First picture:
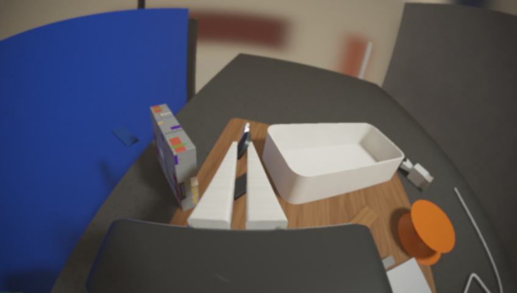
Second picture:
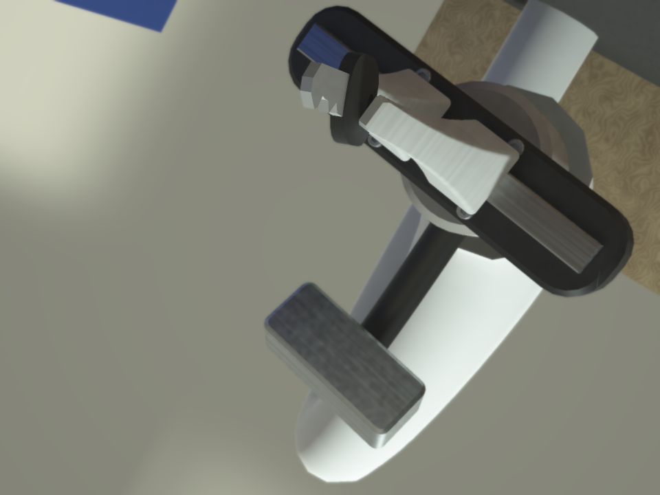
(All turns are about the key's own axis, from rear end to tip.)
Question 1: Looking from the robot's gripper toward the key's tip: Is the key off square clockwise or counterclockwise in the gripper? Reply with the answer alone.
clockwise

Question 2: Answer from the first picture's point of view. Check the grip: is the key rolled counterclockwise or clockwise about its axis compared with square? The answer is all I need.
clockwise

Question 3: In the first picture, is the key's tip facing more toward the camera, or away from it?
away

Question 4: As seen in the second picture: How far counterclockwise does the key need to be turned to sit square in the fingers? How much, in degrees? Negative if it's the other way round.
-28
